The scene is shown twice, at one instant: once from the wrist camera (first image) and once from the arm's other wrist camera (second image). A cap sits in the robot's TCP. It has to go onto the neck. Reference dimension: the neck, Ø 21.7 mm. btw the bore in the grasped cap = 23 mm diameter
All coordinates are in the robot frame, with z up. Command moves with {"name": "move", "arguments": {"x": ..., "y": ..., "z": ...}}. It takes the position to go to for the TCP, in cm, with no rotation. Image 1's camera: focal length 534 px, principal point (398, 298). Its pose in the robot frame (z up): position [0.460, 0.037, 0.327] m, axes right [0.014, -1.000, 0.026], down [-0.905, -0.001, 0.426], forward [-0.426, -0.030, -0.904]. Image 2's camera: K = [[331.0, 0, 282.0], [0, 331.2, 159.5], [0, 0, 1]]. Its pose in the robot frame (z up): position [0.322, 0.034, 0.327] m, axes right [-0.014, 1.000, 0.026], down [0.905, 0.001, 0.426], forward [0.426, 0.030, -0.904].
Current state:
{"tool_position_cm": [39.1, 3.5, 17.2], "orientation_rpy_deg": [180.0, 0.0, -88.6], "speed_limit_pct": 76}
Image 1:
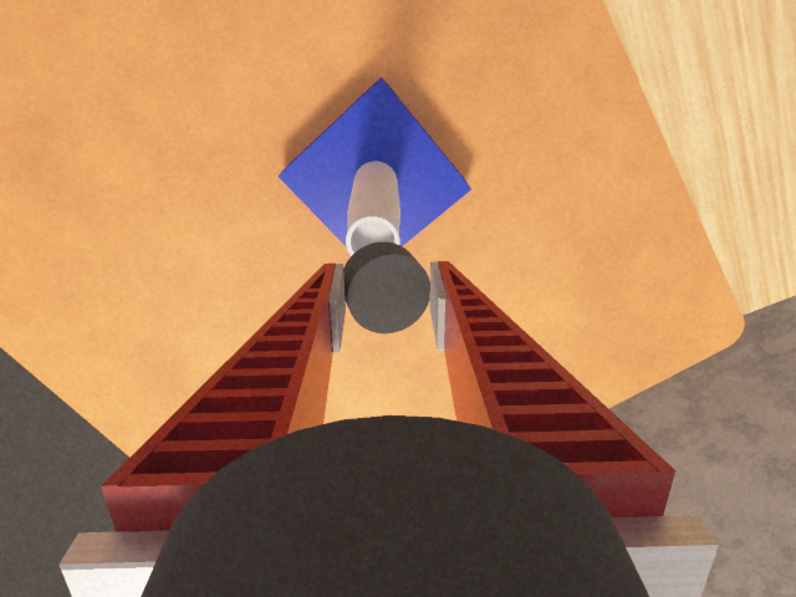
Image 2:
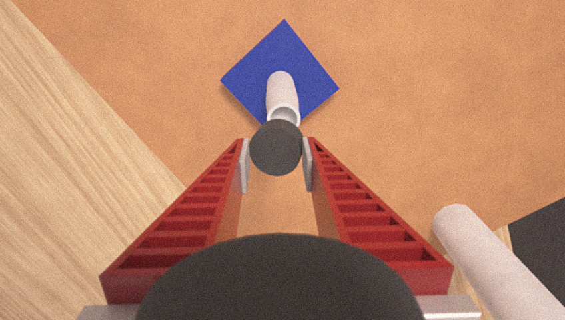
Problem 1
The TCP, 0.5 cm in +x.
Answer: {"name": "move", "arguments": {"x": 39.6, "y": 3.5, "z": 17.2}}
